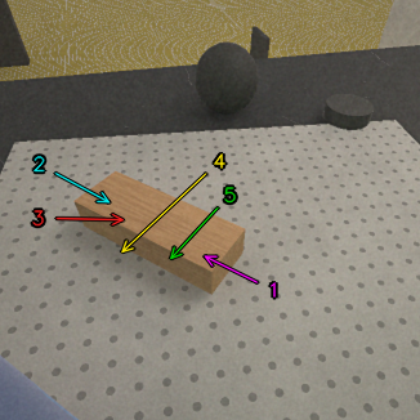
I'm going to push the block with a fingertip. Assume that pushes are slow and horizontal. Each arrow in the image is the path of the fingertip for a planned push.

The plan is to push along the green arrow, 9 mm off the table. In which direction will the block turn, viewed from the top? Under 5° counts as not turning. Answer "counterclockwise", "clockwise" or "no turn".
clockwise
